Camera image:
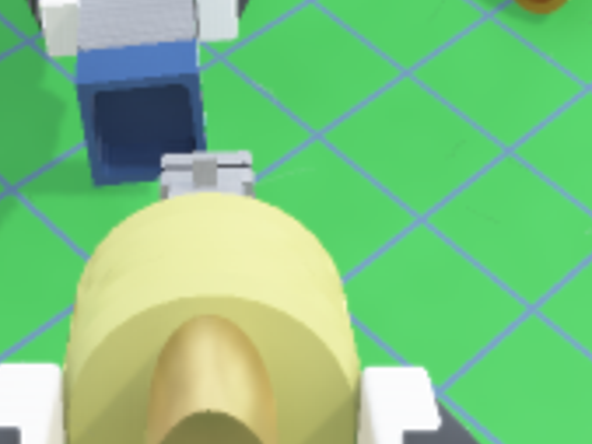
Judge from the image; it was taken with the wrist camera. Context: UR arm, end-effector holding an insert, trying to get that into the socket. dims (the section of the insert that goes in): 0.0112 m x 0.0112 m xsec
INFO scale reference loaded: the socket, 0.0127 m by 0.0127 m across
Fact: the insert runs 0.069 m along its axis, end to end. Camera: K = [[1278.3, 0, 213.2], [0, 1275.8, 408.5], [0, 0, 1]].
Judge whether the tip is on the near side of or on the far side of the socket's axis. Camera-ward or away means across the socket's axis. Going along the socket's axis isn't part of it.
far side

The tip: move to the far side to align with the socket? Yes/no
no

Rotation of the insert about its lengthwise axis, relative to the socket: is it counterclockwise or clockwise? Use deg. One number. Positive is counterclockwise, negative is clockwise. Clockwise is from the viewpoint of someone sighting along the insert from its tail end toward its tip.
-3

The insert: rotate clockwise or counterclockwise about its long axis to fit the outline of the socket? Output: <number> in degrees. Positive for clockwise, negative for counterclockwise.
-3

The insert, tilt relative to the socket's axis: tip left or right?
right

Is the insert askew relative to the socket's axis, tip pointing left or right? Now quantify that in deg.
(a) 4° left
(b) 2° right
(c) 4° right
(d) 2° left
b

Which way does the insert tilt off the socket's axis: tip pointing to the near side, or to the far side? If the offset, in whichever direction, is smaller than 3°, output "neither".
far side

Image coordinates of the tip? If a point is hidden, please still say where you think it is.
[207, 193]

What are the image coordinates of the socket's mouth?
[144, 131]

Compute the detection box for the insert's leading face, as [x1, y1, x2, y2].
[163, 151, 251, 233]

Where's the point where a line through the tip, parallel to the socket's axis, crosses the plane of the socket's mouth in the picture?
[205, 157]

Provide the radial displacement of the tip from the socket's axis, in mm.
8.8 mm
